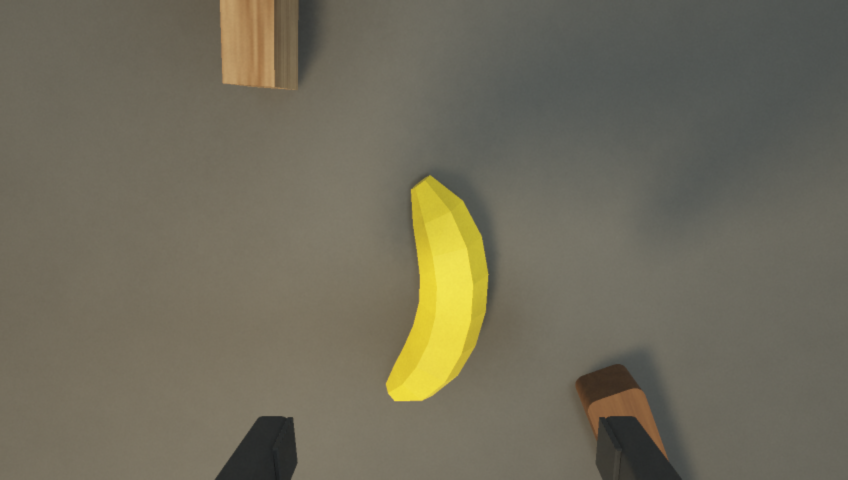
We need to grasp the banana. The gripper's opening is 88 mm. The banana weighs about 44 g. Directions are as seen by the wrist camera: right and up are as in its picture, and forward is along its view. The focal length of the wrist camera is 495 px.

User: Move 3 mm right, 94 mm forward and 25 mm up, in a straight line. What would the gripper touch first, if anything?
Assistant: The table
